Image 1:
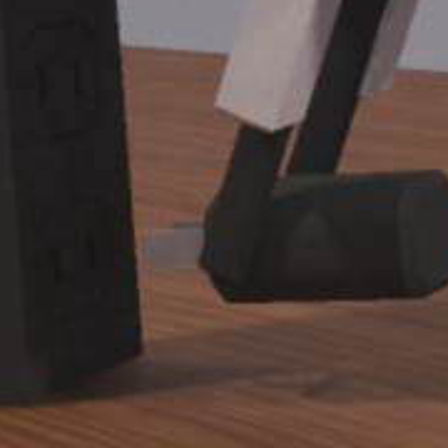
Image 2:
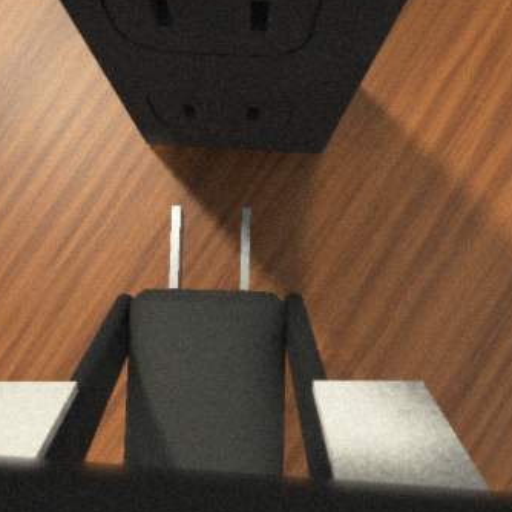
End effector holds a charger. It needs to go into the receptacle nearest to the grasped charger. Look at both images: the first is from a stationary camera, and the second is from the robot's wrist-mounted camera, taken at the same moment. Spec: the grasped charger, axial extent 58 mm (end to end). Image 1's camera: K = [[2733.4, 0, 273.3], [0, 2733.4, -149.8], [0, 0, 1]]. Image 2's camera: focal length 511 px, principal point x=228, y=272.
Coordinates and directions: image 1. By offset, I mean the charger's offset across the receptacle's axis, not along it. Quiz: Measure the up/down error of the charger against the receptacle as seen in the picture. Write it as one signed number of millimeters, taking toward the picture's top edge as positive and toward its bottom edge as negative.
+3.1 mm
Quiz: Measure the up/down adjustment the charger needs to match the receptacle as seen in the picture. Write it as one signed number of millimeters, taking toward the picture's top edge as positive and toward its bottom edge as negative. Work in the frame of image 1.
-3.1 mm
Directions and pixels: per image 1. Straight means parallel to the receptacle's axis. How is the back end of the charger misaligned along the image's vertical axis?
Tilted up
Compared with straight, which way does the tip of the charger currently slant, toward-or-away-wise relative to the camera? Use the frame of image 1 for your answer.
Toward the camera
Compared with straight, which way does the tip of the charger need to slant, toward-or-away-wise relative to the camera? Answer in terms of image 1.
Away from the camera
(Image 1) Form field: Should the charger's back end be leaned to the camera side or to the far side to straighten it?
The back end should be leaned 2° to the camera side.
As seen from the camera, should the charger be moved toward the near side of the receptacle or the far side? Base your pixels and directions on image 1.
far
